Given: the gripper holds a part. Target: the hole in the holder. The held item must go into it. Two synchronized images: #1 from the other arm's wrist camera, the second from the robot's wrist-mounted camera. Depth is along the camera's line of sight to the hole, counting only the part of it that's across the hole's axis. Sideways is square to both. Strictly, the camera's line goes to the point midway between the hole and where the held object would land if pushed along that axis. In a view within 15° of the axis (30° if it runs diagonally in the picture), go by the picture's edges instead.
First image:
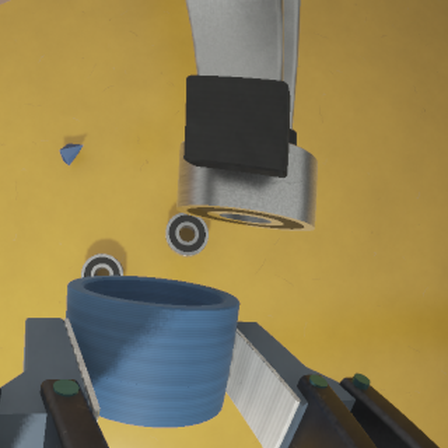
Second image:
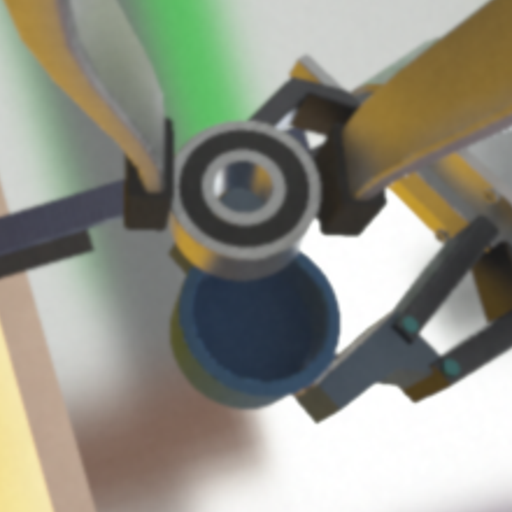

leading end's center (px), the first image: (245, 218)
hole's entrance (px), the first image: (154, 289)
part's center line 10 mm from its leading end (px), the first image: (247, 178)
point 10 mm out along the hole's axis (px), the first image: (156, 249)
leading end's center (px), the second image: (238, 212)
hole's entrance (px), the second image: (260, 312)
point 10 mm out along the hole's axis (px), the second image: (268, 302)
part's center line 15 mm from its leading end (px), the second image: (243, 188)
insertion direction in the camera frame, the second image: [-0.01, 0.41, 0.91]
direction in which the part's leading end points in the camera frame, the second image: [0.09, 0.41, 0.91]
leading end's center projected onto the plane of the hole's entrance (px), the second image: (225, 238)
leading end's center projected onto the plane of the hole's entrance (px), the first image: (238, 297)
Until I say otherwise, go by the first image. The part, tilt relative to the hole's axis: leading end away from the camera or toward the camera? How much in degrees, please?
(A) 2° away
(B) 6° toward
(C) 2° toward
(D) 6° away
B
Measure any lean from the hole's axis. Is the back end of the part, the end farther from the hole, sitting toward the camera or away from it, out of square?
Away from it
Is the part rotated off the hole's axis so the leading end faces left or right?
left
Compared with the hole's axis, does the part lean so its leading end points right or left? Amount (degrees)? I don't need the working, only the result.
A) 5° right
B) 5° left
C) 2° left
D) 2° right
C
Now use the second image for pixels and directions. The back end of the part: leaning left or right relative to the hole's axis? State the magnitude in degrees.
left, 6°
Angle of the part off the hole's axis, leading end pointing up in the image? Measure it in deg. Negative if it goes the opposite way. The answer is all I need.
0
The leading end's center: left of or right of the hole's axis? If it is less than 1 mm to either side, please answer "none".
left
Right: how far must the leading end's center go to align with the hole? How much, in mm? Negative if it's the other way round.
7.9
